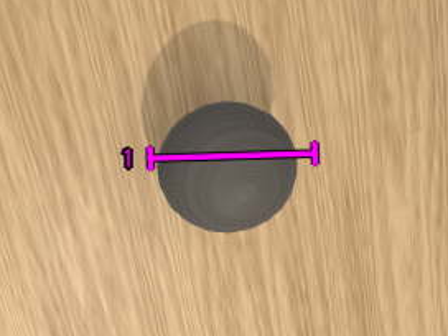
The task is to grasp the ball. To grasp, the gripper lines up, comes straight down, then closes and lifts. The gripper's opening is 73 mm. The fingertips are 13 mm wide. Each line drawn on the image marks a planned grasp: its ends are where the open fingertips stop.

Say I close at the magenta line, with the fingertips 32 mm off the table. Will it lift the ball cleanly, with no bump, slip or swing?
Yes
